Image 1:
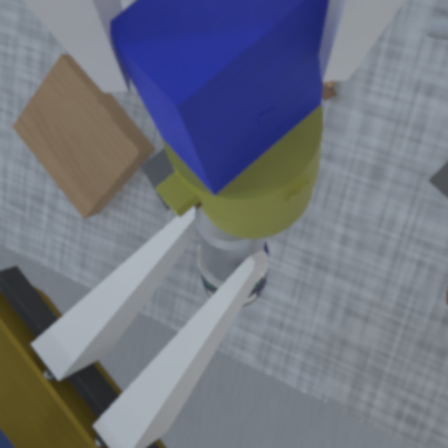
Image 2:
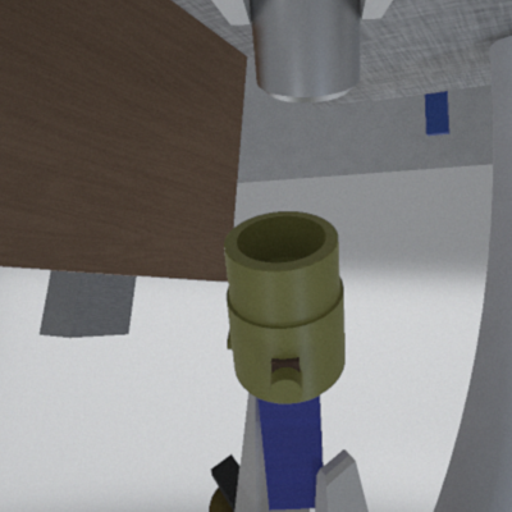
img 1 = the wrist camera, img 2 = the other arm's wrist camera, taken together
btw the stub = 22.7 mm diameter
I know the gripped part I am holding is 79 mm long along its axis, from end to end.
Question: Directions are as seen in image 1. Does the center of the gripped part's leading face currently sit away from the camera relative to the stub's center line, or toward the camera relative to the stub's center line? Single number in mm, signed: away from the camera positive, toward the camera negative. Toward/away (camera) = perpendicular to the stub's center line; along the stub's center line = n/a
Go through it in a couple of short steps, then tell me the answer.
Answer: Image 1: leading end at [254, 181], stub at [230, 212]
Image 2: leading end at [281, 237], stub at [308, 86]
Let g be the gap along the axis, d the offset away from image 1's camera, and s the offset to the right in image 1
s ≈ 6.5 mm
In image 1 it looks 7.4 mm out along the axis: 0.32 g + 0.95 d - 0.05 s = 7.4
In image 2 it looks 38.2 mm out along the axis: 0.94 g - 0.22 d - 0.26 s = 38.2
Solving: g = 41.1 mm, d = -5.7 mm
Answer: -5.7
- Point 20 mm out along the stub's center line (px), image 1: [229, 189]
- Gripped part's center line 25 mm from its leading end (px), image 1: [246, 145]
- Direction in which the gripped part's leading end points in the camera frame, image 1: [0.10, 0.23, 0.97]
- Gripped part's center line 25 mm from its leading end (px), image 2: [287, 318]
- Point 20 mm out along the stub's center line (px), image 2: [312, 166]
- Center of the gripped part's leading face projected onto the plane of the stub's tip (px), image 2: [270, 86]
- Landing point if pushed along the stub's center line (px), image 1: [252, 230]

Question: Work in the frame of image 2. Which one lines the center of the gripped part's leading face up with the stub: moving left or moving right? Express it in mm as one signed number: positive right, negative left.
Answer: 8.5

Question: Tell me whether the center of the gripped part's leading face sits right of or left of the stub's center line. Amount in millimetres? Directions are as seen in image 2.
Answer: 8.5 mm left

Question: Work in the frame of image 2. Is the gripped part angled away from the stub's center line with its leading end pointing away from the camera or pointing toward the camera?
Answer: Away

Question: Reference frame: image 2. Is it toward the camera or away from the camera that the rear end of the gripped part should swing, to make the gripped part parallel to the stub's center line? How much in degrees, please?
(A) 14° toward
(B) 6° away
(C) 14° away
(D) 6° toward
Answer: B
